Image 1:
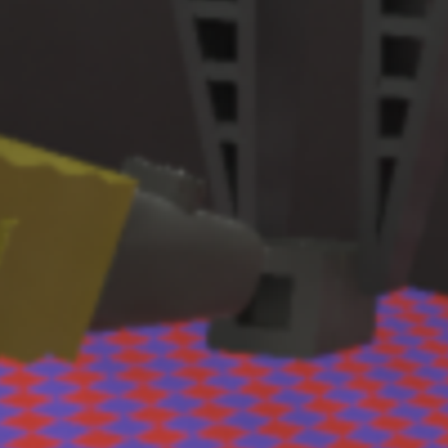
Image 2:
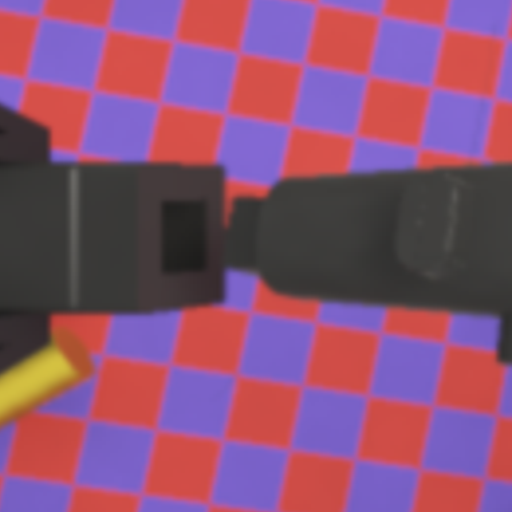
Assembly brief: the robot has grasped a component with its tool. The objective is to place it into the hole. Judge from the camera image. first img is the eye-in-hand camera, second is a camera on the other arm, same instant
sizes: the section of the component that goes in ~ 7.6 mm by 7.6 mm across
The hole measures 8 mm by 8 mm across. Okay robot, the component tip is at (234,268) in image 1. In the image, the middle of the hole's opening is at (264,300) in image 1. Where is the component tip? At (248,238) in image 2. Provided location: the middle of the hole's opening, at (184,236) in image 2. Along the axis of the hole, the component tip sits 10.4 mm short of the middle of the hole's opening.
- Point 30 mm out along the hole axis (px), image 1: (160,317)
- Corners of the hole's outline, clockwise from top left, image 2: (162,200), (206,199), (206,270), (162,274)
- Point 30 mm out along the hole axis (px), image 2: (449,236)
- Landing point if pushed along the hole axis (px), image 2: (154,238)
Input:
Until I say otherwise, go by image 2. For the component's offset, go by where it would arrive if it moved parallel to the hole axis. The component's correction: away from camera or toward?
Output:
Away from the camera.
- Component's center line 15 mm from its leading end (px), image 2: (379,240)
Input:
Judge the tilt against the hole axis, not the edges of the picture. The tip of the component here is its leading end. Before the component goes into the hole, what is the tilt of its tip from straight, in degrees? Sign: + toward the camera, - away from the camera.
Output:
-5°
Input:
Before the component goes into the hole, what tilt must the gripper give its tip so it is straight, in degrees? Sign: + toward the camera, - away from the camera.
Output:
+5°
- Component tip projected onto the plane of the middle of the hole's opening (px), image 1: (267,264)
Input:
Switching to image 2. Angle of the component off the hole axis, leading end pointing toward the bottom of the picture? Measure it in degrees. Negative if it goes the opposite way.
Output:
-1
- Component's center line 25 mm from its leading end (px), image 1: (142,259)
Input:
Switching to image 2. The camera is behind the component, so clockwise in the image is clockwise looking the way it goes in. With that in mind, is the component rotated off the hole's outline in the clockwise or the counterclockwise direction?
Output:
It's rotated off in the clockwise direction.
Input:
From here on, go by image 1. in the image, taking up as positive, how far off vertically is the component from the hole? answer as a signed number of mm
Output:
+5.2 mm
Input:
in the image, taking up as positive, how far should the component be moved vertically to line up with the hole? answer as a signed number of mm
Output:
-5.2 mm
